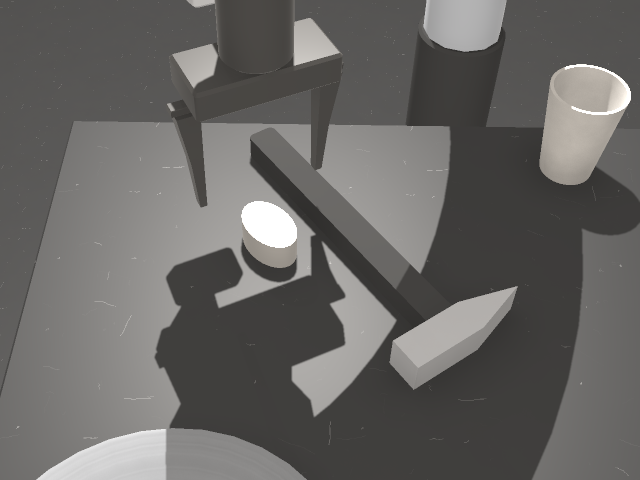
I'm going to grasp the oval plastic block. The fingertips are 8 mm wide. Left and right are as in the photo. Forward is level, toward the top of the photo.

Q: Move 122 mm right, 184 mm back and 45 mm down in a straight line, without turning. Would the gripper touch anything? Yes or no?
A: Yes
